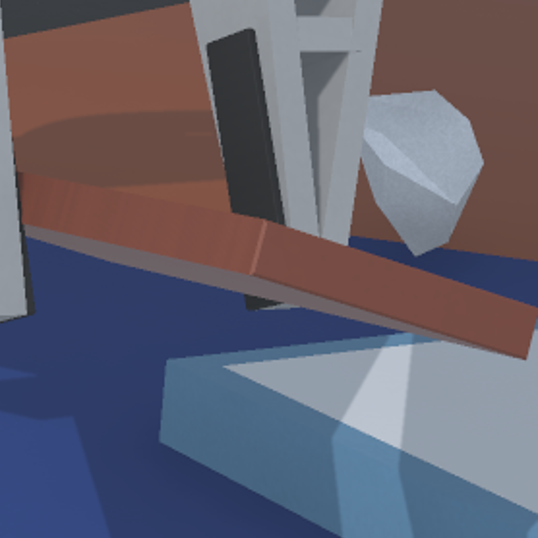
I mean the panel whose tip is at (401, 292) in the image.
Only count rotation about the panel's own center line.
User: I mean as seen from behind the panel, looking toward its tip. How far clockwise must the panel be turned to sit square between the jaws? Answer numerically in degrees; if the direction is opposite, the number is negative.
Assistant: +15
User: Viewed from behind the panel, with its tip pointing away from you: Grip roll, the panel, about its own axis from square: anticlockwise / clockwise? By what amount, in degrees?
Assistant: 15° anticlockwise
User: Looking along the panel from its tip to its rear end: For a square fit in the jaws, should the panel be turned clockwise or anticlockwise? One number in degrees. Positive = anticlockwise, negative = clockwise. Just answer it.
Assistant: +15
